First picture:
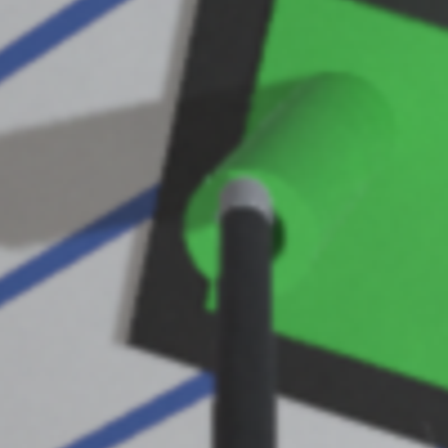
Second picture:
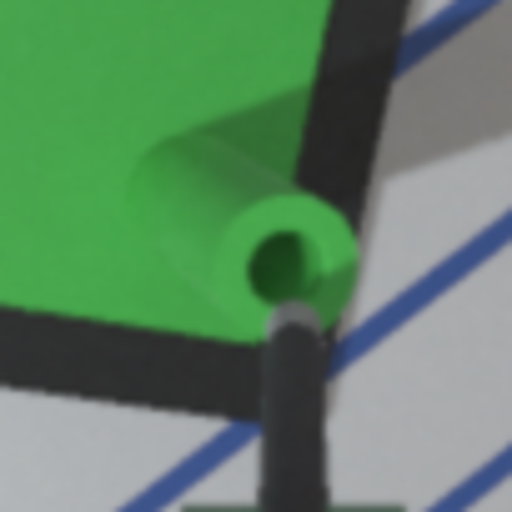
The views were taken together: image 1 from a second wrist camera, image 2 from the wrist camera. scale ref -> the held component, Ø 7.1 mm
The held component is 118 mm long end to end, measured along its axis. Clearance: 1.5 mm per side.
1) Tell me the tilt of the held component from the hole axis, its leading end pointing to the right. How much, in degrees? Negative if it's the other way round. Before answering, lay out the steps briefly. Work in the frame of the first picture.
Leading end at (244, 199)
50 mm back along its center line: (244, 344)
If it were straight, that would be at (124, 334)
The difference has a component of 114.6 px to the right
At about 8.28 px/mm, that's 114.6 / 8.28 = 13.8 mm
Its back end leans asin(13.8 / 50) = 16° that way, so its leading end points to the left
So: -16
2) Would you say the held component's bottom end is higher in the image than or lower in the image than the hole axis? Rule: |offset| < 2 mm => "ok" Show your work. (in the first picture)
Leading end at (244, 199), hole at (250, 234)
Gap along the axis ≈ 4.2 mm
Pushed straight in, it lands at (252, 189)
Its miss has a component of 44.8 px toward the top of the picture
Scale that way ≈ 6.76 px/mm
Offset = 44.8 / 6.76 = 6.6 mm
So: higher
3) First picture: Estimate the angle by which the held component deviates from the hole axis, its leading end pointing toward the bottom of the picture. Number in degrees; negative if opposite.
-1
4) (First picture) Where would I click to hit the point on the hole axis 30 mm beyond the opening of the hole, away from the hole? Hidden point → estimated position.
(185, 311)
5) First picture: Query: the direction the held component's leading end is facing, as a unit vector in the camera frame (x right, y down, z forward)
[-0.07, -0.45, 0.89]
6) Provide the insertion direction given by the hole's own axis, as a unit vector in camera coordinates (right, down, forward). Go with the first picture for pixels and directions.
[0.21, -0.43, 0.88]
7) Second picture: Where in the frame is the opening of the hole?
(287, 269)
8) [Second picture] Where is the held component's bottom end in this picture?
(293, 327)
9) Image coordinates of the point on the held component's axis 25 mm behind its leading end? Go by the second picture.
(293, 376)
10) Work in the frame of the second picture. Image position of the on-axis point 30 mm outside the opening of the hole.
(359, 322)
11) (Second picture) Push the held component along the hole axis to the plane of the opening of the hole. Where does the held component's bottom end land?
(284, 320)
